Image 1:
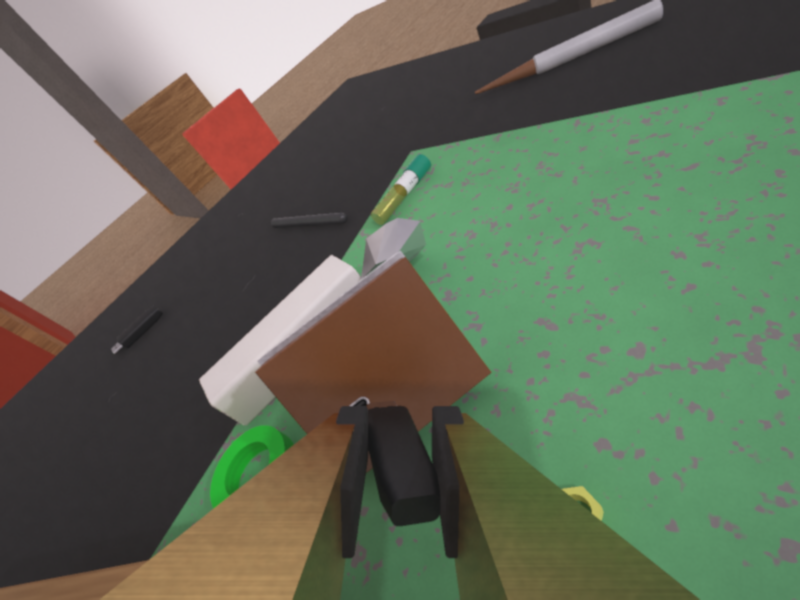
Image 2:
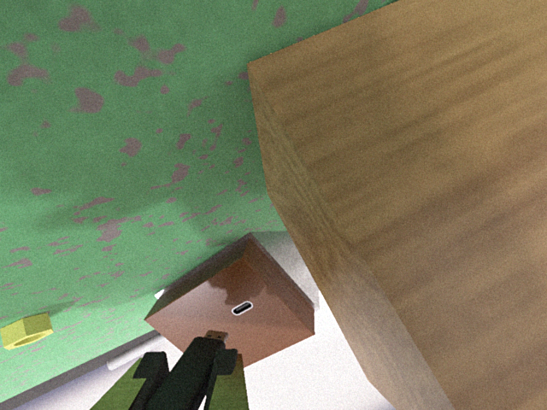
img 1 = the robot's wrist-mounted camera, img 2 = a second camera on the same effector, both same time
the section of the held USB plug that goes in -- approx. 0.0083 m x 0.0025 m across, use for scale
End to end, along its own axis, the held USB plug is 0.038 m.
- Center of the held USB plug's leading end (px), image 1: (381, 405)
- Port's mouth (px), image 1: (355, 409)
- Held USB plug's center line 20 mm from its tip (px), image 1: (396, 450)
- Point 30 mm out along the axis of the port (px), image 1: (356, 455)
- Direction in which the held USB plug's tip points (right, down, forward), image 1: [-0.21, -0.26, 0.94]
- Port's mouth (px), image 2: (242, 308)
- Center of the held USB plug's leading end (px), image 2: (218, 333)
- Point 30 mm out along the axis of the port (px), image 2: (219, 385)
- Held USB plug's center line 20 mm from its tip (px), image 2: (191, 377)
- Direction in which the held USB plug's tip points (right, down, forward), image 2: [0.18, -0.22, 0.96]
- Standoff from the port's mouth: 9 mm
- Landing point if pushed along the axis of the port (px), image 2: (225, 314)
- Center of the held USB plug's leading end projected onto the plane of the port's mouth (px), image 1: (379, 395)

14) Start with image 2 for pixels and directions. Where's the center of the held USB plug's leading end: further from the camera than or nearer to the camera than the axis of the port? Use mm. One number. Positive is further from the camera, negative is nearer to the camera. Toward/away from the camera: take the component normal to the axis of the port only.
+6

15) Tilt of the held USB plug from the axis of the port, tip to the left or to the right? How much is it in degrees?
9° right

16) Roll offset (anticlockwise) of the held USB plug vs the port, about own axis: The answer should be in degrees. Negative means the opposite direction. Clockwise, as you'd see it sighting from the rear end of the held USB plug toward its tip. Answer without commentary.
-37

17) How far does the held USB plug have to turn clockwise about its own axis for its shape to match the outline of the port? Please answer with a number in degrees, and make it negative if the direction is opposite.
-37

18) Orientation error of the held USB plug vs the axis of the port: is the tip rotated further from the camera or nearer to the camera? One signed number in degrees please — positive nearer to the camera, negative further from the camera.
-9

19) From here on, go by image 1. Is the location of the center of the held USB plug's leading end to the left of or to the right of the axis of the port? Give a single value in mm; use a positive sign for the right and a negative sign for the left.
+8

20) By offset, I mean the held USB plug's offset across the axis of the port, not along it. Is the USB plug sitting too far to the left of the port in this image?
No
